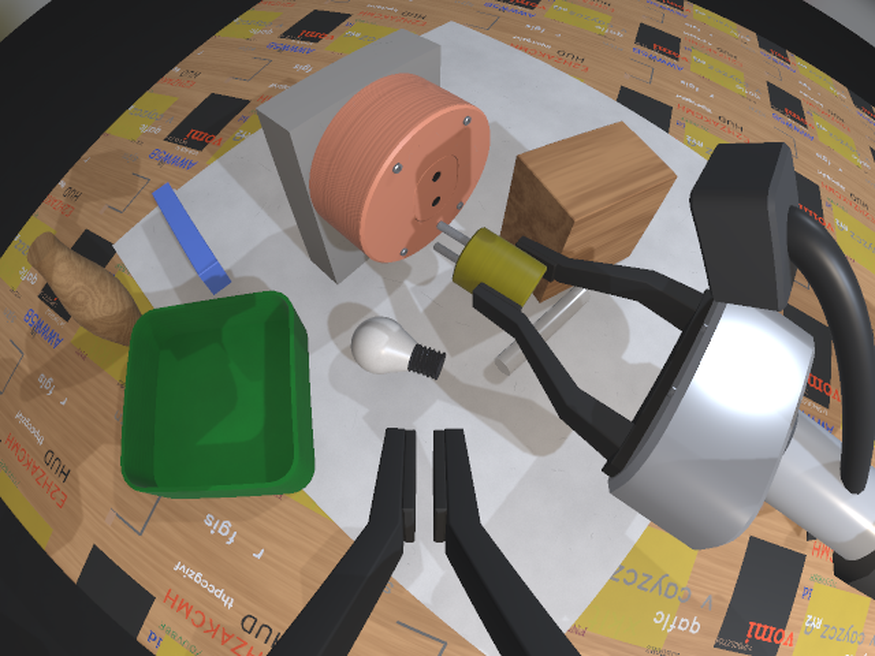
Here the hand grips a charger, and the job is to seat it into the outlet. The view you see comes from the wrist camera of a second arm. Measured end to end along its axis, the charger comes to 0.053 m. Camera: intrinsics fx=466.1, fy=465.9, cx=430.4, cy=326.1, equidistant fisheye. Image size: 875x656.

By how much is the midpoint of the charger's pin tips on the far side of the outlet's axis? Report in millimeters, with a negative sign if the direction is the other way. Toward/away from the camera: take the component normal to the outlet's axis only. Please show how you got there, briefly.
Tip at (436, 235), outlet at (436, 189)
Gap along the axis ≈ 17.5 mm
Pushed straight in, it lands at (411, 215)
Its miss has a component of 4.6 px toward the camera
Scale that way ≈ 0.9 px/mm
Offset = 4.6 / 0.9 = 5.1 mm
Answer: -5.1
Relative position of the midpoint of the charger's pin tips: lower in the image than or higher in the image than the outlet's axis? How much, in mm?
Lower, 18.4 mm
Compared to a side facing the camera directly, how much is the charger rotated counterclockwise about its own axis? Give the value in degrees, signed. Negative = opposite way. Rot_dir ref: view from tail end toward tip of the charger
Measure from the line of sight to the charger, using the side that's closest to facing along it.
-31
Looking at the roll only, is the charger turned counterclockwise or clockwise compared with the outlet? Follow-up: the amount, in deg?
0°
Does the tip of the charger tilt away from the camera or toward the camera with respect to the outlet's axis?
Toward
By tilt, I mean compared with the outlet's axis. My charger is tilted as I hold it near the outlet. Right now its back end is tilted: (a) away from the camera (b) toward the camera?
a
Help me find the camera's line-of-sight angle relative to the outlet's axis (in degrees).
63°
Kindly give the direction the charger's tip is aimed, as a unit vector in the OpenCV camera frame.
[-0.82, -0.55, 0.15]
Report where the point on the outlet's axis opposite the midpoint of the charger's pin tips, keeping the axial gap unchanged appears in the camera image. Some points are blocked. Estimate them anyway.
(462, 207)
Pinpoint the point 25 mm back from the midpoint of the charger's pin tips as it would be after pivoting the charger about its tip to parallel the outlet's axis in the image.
(475, 265)
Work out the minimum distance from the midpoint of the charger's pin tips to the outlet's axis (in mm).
19.0 mm
